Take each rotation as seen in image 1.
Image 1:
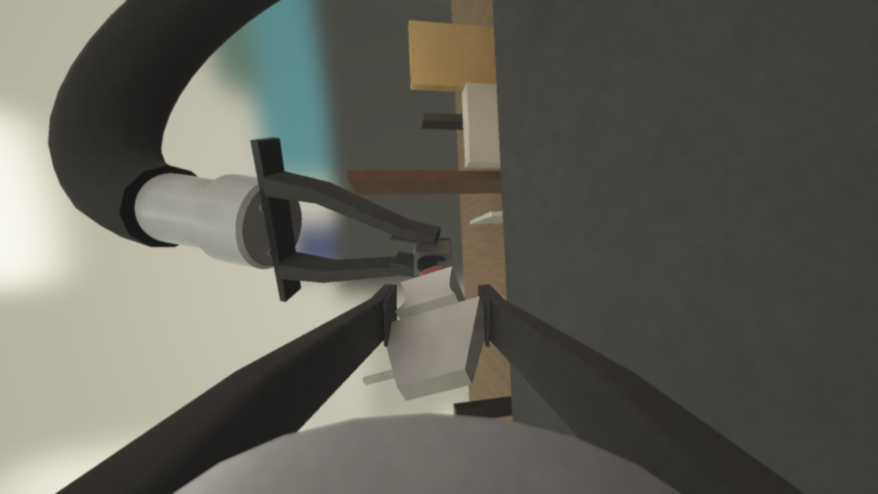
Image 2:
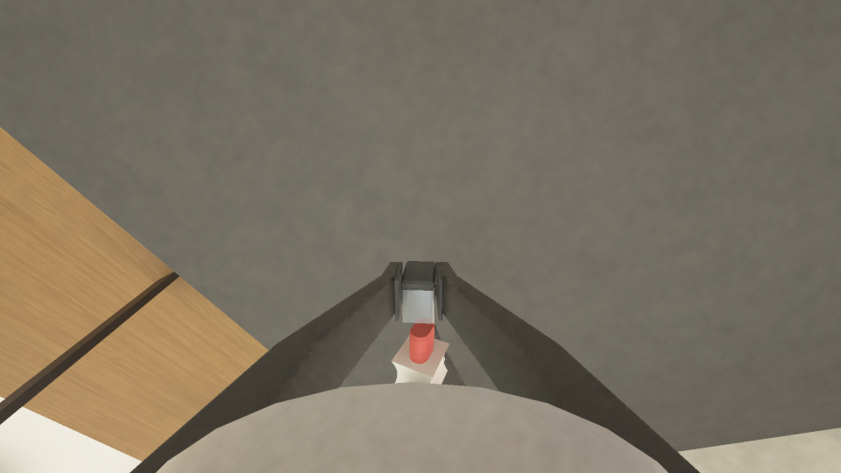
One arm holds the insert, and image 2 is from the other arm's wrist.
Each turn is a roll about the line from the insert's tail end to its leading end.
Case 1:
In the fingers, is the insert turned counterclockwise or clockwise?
Counterclockwise
